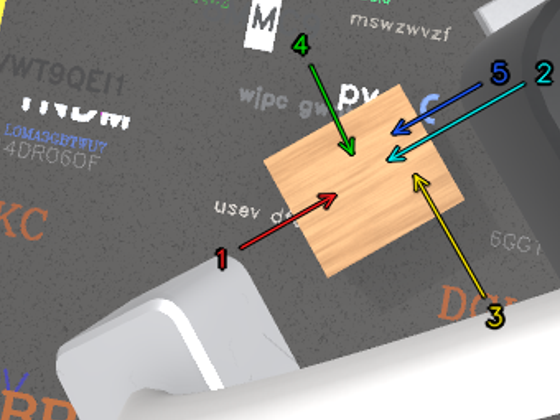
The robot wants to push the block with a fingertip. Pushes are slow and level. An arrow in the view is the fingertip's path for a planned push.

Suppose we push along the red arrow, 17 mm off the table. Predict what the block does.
It slides along with almost no turn.
